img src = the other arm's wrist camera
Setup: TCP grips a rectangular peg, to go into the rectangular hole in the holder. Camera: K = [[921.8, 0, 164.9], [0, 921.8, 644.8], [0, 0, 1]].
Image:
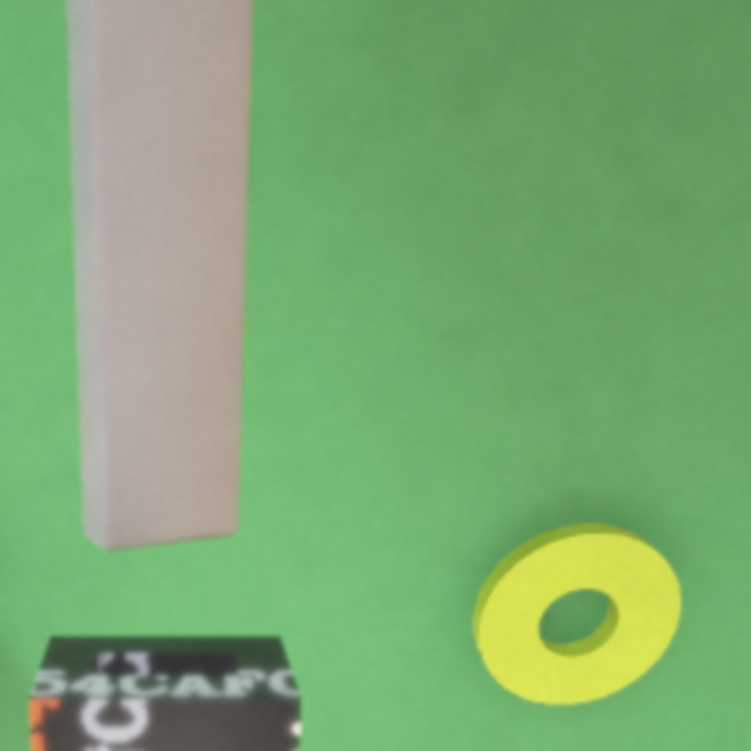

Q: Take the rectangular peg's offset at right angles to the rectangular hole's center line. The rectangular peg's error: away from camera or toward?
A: Toward the camera.

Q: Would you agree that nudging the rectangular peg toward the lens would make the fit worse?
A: Yes
